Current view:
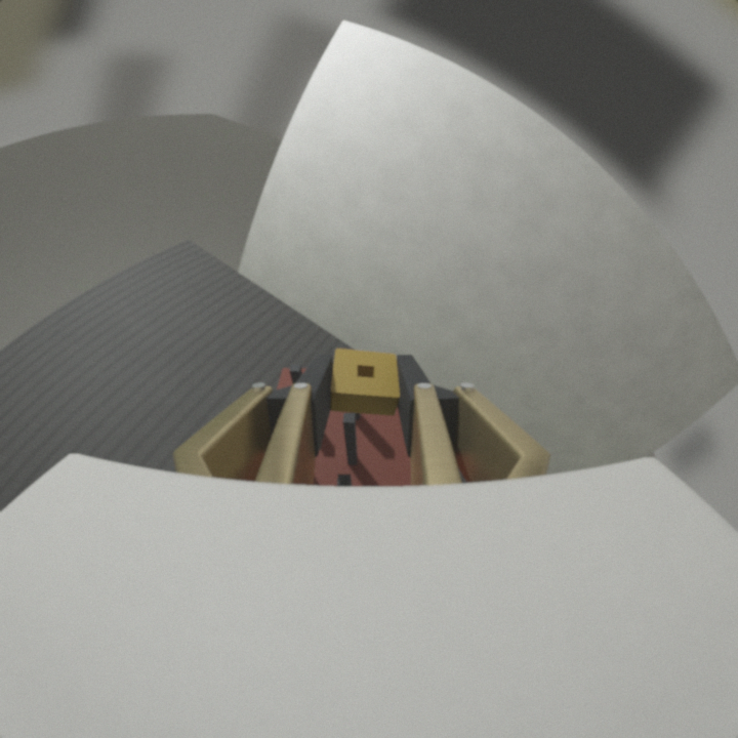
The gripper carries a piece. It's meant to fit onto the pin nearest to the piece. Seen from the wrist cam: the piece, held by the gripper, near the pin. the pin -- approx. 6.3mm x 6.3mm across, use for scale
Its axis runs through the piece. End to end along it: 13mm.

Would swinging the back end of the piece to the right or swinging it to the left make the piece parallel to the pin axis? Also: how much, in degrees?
7 degrees left
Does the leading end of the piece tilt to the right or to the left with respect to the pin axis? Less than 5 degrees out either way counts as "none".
Left
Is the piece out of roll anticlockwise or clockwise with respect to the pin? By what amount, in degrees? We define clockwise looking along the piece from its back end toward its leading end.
2 degrees anticlockwise
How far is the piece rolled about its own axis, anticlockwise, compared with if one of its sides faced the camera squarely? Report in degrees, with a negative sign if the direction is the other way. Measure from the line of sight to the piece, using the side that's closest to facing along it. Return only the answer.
+6
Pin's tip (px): [349, 417]
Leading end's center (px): [362, 390]
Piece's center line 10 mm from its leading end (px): [365, 375]
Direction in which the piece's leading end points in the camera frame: [-0.12, 0.74, 0.66]
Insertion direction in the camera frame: [0.00, 0.70, 0.72]
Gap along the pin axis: 23.0 mm
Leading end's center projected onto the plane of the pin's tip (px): [363, 417]
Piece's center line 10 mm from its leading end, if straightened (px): [362, 376]
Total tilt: 8 degrees
